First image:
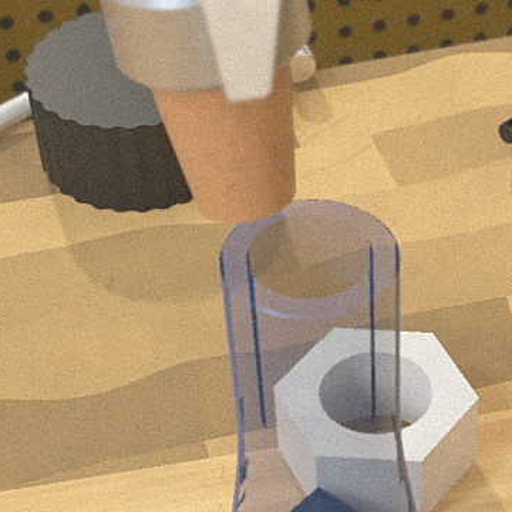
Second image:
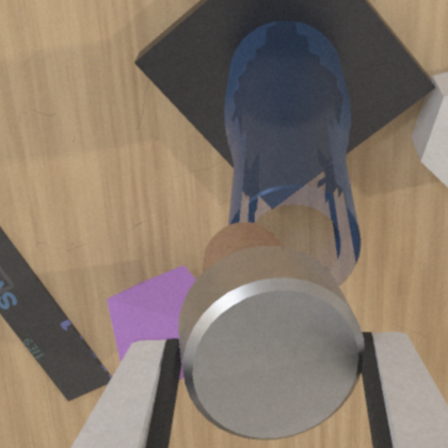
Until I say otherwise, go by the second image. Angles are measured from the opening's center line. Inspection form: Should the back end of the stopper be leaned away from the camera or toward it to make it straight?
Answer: The back end should be leaned 6° away from the camera.
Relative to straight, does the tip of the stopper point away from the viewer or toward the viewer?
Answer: away
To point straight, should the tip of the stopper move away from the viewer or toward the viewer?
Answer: toward
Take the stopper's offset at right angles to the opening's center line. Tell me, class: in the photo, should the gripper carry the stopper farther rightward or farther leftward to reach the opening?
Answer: It should carry it farther rightward.
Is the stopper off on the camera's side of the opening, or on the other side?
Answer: the camera's side
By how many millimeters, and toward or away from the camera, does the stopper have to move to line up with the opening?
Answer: 7.4 mm away from the camera.
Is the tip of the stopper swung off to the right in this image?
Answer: No.
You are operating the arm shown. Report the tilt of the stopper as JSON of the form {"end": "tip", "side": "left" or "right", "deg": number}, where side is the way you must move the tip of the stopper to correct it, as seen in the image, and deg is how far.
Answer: {"end": "tip", "side": "right", "deg": 9}
